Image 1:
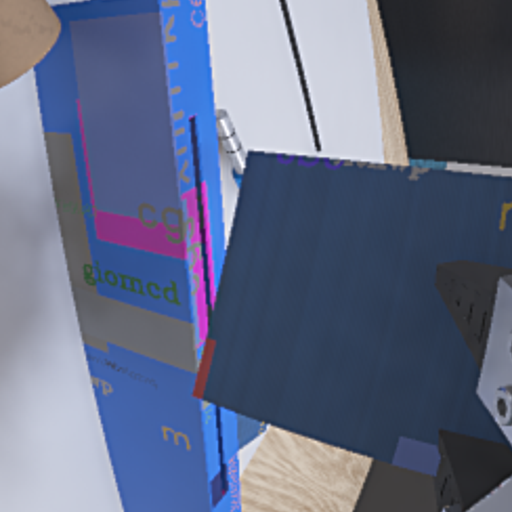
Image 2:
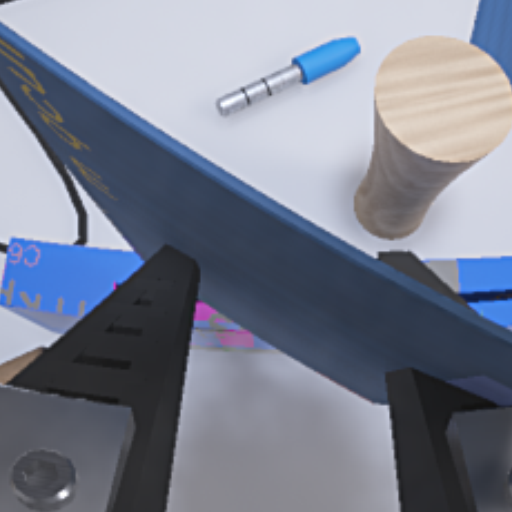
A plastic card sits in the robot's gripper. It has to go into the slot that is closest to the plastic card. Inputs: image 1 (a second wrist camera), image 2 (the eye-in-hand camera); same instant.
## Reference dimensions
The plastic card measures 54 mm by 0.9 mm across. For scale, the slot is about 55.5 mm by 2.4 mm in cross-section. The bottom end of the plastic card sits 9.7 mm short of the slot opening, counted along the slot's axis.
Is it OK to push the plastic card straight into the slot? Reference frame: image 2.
No. Swing the plastic card's tail end 2° toward the top of the picture, pivoting on its tip. Twist it 31° anticlockwise, as seen from its tail end. Shift the plastic card 3 mm to the left and 9 mm toward the top of the picture. Then guide it straight in.

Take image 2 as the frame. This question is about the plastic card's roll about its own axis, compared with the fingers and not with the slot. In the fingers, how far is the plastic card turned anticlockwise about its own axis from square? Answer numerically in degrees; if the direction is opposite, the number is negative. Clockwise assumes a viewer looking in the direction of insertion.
-31
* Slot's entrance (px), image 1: (204, 236)
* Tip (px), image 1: (221, 274)
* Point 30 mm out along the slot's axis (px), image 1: (327, 258)
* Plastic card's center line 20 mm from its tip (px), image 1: (307, 294)
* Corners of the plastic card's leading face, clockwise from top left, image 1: (245, 156), (247, 157), (195, 389), (192, 389)
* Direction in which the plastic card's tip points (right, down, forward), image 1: [-0.79, -0.09, 0.61]
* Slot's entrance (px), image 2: (241, 298)
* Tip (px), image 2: (255, 333)
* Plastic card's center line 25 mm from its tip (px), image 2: (251, 316)
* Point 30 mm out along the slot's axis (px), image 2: (235, 263)
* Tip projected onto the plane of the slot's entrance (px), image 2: (255, 339)
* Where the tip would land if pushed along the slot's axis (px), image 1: (183, 265)
